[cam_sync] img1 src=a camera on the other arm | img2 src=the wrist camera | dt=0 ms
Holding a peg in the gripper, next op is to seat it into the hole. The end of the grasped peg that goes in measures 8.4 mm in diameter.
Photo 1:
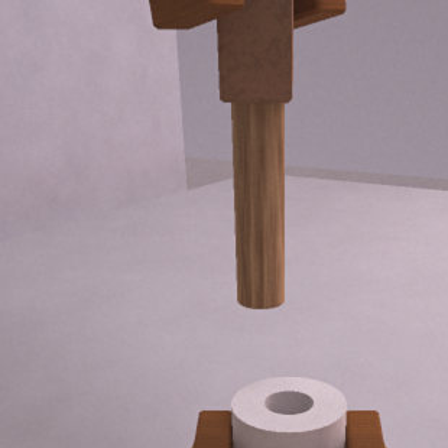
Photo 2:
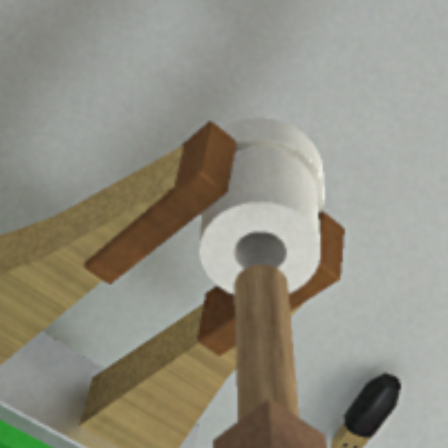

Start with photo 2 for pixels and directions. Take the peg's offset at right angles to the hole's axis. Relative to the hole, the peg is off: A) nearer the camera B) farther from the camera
A
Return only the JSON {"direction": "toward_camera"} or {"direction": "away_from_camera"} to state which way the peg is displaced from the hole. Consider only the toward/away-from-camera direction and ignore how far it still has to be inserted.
{"direction": "toward_camera"}
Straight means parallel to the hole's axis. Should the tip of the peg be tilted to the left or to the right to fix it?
The tip should be tilted to the right.
